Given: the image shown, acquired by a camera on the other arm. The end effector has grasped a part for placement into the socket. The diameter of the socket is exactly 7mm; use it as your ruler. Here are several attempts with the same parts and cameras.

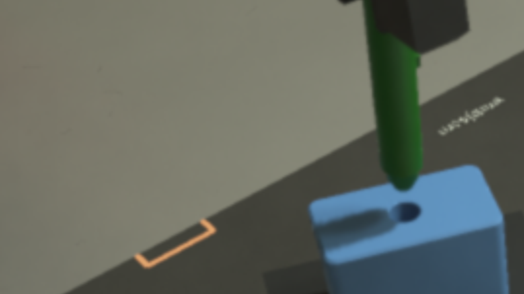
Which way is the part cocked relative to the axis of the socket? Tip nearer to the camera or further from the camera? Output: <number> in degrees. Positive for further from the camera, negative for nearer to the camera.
4
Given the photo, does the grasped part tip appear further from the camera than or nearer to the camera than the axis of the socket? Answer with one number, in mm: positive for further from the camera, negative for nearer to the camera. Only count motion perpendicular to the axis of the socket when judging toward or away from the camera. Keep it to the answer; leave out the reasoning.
-1

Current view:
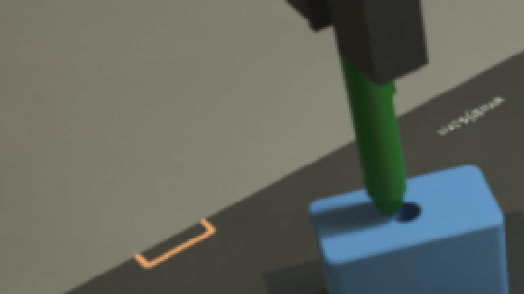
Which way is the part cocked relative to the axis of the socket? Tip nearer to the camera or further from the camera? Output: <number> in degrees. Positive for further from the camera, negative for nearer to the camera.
2
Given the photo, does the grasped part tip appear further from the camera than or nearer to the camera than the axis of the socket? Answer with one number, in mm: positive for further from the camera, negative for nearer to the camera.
1

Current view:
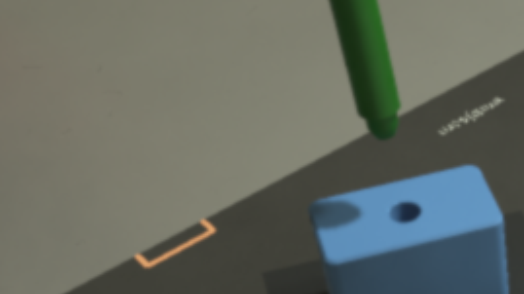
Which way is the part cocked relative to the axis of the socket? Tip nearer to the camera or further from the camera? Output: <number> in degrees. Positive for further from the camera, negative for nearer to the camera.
-7
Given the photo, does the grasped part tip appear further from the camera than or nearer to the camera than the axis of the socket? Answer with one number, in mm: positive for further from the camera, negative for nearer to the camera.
2

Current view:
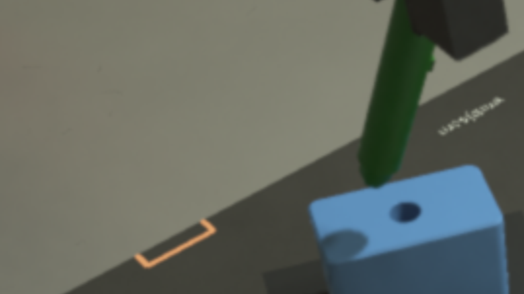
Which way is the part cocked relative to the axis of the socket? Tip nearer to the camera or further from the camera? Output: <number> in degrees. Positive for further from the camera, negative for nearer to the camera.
7
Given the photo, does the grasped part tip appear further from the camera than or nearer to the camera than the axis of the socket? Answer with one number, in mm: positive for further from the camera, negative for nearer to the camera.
-6

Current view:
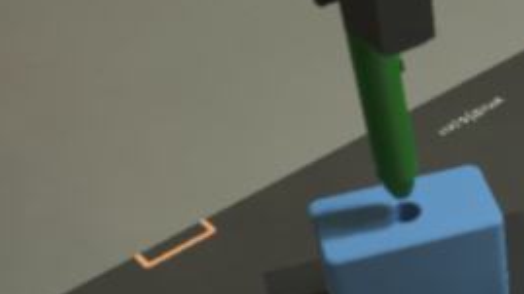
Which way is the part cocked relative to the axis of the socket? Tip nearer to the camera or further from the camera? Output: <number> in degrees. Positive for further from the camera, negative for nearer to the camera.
1
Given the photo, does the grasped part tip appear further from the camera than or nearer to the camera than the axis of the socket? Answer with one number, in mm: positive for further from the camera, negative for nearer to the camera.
0

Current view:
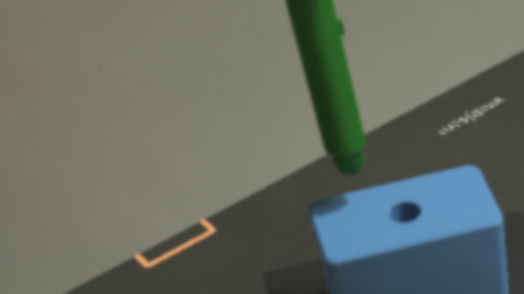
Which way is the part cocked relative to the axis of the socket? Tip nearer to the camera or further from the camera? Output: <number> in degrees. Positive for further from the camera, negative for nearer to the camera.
-9
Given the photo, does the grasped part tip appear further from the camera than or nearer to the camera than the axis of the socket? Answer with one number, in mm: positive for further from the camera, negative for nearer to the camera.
7
